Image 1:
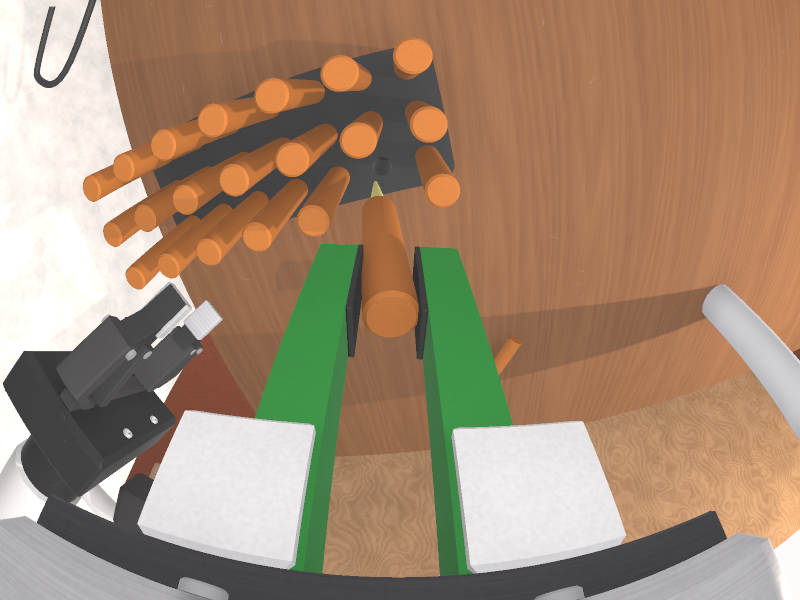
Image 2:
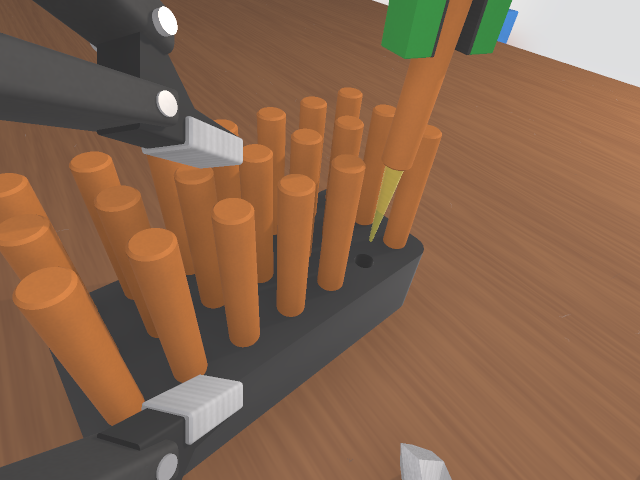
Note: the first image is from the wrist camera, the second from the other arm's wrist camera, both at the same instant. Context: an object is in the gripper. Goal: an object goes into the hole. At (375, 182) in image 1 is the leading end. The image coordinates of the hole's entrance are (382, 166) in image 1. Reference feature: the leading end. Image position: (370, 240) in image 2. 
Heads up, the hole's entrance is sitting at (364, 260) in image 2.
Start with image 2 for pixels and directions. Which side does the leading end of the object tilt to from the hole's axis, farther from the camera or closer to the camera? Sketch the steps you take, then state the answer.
If it were straight, the object would be seen about 49° from end-on
It's seen about 52° from end-on
Its back end leans 52 - 49 = 3° farther from the camera, so its leading end points closer to the camera
Final answer: closer
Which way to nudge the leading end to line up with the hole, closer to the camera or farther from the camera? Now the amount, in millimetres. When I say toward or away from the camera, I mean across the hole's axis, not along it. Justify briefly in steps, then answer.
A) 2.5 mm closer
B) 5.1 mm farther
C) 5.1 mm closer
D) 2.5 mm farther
Image 2: leading end at (370, 240), hole at (364, 260)
Image 1: leading end at (375, 182), hole at (382, 166)
Let g be the gap along the axis, d the offset away from image 2's camera, and s the offset to the right in image 2
s ≈ 0.7 mm
In image 2 it looks 10.9 mm out along the axis: 0.71 g + 0.7 d = 10.9
In image 1 it looks 8.8 mm out along the axis: 0.21 g - 0.82 d + 0.53 s = 8.8
Solving: g = 20.3 mm, d = -5.1 mm
Final answer: B
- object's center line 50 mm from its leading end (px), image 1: (379, 215)
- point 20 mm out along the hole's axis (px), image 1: (380, 174)
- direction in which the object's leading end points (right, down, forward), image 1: [-0.09, -0.56, 0.83]
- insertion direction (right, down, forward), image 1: [-0.01, -0.55, 0.83]
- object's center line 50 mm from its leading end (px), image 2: (399, 153)
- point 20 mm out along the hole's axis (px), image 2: (370, 234)
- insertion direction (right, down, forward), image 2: [-0.08, 0.73, 0.68]
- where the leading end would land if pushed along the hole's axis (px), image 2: (363, 267)
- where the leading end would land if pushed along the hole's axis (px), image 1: (377, 173)
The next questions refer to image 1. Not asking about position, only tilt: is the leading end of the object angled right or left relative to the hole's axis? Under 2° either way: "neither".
left
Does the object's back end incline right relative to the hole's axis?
yes
